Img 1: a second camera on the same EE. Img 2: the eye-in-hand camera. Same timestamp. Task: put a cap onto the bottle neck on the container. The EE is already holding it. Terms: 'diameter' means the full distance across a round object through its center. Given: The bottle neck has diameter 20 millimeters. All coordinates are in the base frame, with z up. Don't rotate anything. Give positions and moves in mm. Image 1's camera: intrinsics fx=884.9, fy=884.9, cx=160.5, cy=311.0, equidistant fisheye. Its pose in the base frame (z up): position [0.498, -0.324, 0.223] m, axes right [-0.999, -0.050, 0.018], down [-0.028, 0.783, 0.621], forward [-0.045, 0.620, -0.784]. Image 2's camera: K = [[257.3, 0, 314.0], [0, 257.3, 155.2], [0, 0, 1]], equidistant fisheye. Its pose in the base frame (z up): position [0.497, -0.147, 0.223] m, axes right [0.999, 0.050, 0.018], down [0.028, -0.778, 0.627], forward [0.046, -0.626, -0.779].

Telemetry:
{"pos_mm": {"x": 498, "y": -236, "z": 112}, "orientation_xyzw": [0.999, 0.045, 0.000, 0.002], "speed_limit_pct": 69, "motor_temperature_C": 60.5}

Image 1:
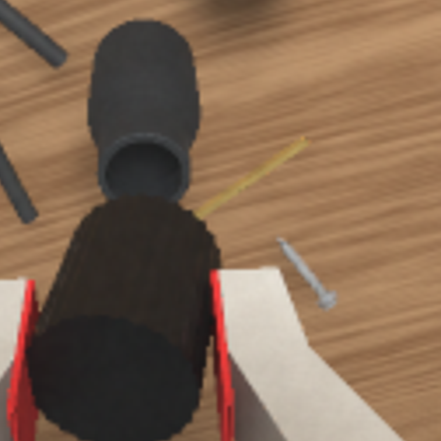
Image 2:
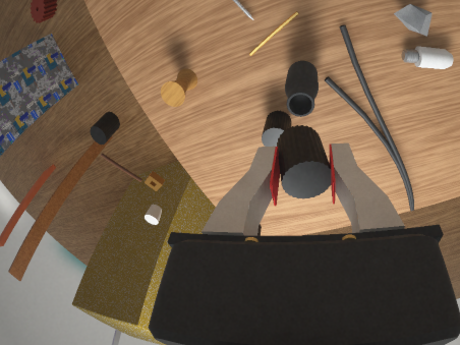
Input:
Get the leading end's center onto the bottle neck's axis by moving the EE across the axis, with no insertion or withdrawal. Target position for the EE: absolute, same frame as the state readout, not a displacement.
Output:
{"x": 498, "y": -230, "z": 112}
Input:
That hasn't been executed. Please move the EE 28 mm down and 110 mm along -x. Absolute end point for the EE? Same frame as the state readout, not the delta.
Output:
{"x": 388, "y": -236, "z": 84}
